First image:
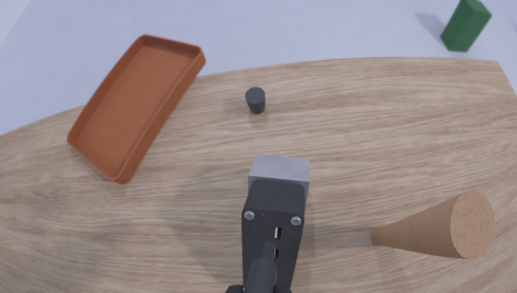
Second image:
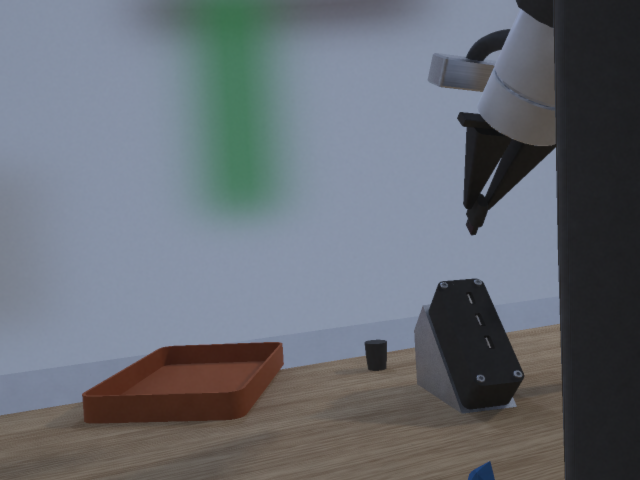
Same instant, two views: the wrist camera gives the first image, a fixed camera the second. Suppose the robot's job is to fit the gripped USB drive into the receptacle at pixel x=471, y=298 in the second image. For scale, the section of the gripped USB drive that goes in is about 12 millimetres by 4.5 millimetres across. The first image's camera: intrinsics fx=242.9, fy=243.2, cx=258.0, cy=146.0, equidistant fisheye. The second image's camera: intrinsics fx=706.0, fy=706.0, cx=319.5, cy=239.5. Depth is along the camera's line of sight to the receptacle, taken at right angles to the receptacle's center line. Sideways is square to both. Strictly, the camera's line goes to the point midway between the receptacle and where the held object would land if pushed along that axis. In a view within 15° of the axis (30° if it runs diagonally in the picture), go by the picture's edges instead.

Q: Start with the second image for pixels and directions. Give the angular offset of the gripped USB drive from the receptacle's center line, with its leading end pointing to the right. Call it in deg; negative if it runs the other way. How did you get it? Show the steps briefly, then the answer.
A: Leading end at [470, 229]
30 mm back along its center line: [479, 203]
If it were straight, that would be at [481, 203]
The difference has a component of 0.9 px to the left
At about 1.33 px/mm, that's 0.9 / 1.33 = 0.7 mm
Its tail end leans asin(0.7 / 30) = 1° that way, so its leading end points to the right
Answer: 1
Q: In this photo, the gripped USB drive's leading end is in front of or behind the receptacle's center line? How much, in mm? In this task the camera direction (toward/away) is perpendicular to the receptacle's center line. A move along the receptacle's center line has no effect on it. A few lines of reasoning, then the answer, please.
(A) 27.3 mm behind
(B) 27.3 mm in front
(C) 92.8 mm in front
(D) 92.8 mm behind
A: The second image: leading end at [470, 229], receptacle at [471, 298]
The first image: leading end at [269, 250], receptacle at [277, 233]
Let g be the gap along the axis, d the offset away from the second image's camera, and s the offset to the right in the second image
s ≈ -20.4 mm
In the second image it looks 49.9 mm out along the axis: 0.67 g + 0.74 d + 0.02 s = 49.9
In the first image it looks 7.9 mm out along the axis: 0.71 g - 0.59 d + 0.39 s = 7.9
Solving: g = 45.0 mm, d = 27.3 mm
Answer: A
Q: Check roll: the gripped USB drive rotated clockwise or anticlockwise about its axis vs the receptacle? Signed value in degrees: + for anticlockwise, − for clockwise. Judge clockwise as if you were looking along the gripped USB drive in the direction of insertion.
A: 2
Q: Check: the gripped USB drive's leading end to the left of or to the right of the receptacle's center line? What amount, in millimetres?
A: left, 20.4 mm
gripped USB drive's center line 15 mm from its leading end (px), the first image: [263, 277]
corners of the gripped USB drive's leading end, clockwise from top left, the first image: [264, 240], [275, 241], [274, 259], [264, 258]
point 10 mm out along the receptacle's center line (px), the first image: [275, 244]
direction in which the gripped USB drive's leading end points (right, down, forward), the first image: [0.20, -0.41, 0.89]
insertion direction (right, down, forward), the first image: [0.17, -0.41, 0.90]
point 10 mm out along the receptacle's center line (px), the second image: [474, 290]
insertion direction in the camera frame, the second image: [-0.11, 0.68, 0.73]
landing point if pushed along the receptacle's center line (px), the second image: [456, 266]
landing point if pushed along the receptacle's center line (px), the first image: [279, 193]
